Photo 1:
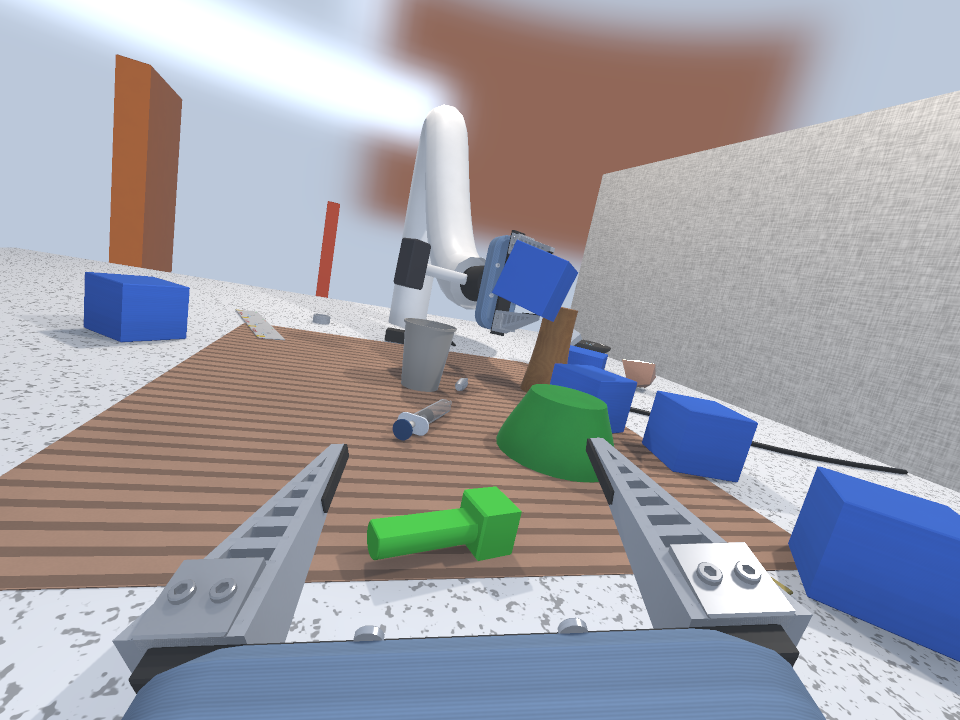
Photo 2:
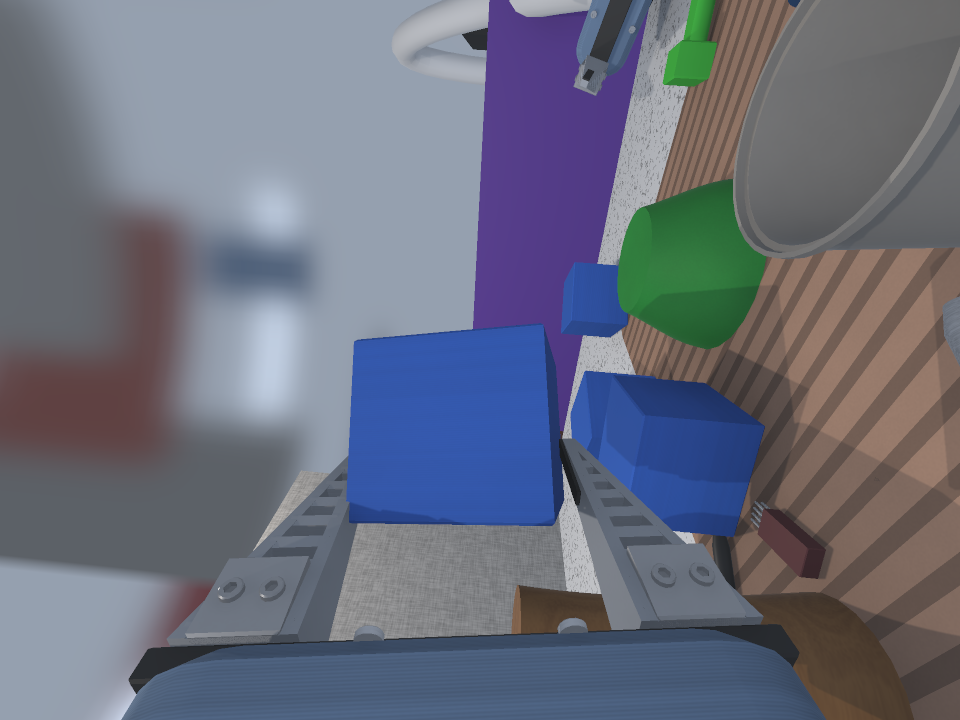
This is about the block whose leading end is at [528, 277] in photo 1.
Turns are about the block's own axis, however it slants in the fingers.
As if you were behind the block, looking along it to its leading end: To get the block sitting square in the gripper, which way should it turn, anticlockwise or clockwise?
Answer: Clockwise
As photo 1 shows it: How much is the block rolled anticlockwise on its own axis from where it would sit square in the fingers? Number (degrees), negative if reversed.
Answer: -15
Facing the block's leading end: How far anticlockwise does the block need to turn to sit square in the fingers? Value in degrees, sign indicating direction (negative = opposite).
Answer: 15
